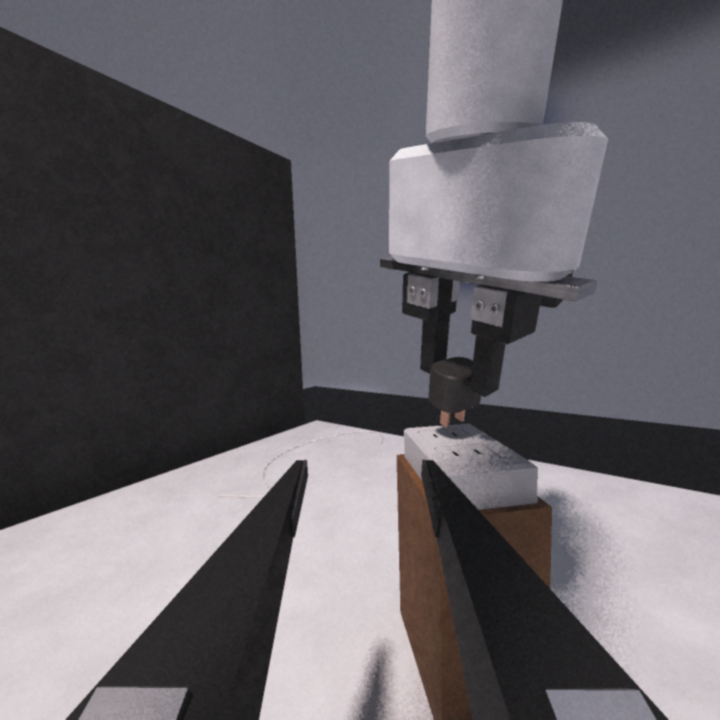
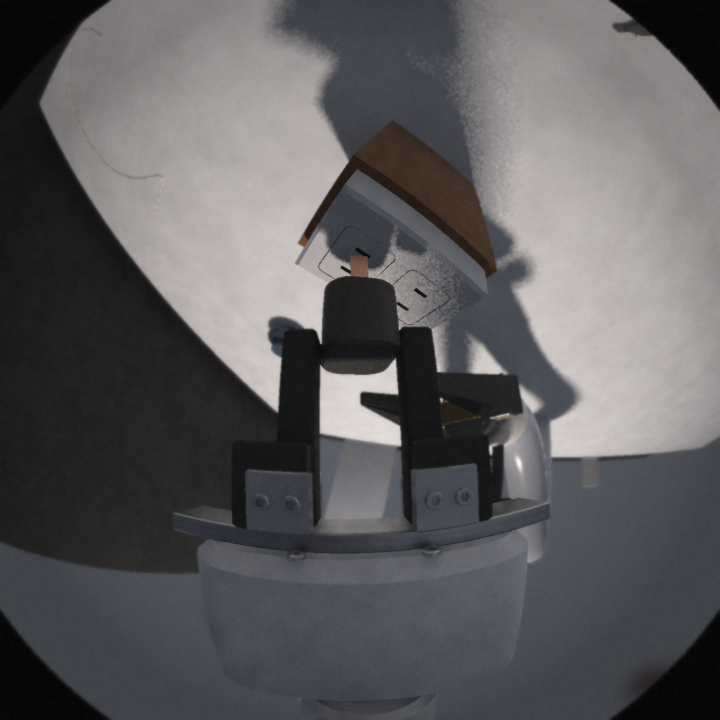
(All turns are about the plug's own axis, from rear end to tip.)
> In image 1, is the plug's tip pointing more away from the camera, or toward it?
away

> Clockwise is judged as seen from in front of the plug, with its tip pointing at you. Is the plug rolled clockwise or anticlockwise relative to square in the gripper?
anticlockwise
